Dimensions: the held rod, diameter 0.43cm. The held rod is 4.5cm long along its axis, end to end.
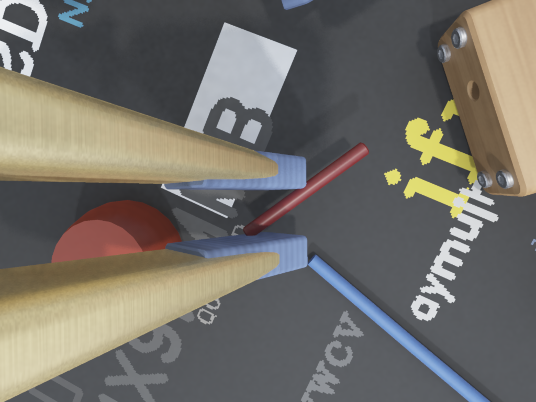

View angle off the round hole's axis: 63°
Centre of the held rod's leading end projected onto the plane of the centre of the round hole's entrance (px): (479, 108)
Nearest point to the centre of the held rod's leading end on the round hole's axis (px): (359, 130)
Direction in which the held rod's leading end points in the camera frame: [0.80, -0.59, -0.10]
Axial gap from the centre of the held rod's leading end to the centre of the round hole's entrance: 32.3 mm

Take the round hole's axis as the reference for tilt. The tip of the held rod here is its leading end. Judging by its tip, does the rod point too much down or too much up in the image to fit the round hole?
up
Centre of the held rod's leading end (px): (365, 147)

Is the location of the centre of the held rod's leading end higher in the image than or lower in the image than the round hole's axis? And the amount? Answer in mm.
5.2 mm lower

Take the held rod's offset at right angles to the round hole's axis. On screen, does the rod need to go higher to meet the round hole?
Yes
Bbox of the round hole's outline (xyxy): [467, 81, 478, 100]
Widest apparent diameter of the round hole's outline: 19 px
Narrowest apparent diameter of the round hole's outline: 10 px

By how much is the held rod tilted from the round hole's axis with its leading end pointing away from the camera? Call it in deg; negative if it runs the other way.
5

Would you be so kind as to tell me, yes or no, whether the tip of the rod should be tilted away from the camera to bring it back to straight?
No
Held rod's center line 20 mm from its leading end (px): (310, 187)
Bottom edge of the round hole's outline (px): (475, 99)
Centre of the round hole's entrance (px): (473, 91)
